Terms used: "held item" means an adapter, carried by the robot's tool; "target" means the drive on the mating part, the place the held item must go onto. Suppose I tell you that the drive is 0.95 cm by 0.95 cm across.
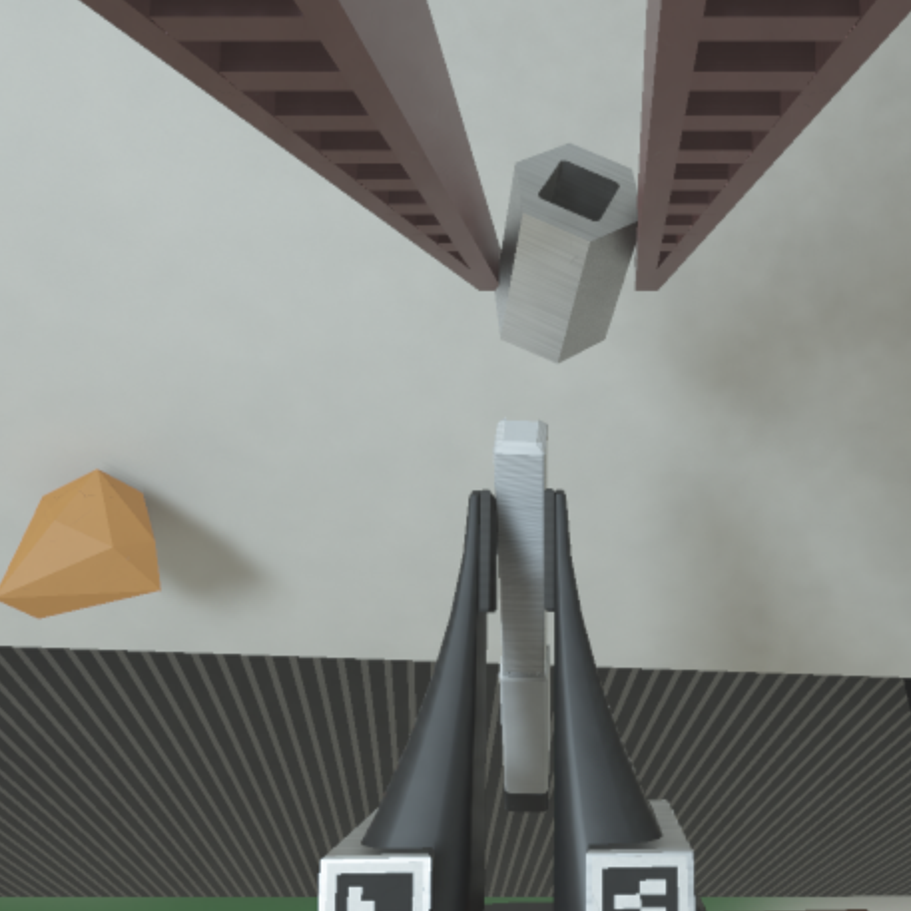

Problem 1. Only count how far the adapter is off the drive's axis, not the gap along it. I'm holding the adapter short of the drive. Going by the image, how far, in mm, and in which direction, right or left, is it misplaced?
5.3 mm, right
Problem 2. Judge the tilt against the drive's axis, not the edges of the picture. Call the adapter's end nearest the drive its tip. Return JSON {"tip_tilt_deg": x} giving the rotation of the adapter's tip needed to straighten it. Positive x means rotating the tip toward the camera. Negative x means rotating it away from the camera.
{"tip_tilt_deg": 17.3}
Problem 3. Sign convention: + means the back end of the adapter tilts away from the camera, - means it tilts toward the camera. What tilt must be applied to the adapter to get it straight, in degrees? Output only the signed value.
+17.3
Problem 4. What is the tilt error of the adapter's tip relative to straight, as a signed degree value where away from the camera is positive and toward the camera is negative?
+17.3°
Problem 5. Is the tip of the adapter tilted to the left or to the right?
The tip is tilted to the left.
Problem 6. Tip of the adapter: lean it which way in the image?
Right
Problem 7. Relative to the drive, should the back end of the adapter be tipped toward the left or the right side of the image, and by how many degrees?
Toward the left side, 8.3 degrees
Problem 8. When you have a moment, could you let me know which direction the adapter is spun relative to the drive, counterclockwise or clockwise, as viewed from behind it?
Clockwise
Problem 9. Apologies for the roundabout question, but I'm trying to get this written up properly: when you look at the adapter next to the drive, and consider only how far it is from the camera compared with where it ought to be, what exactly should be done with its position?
Move it closer to the camera
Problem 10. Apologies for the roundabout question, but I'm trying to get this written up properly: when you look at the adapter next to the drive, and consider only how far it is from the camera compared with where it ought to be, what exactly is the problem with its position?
It's too far from the camera
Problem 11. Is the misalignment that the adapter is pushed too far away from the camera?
Yes
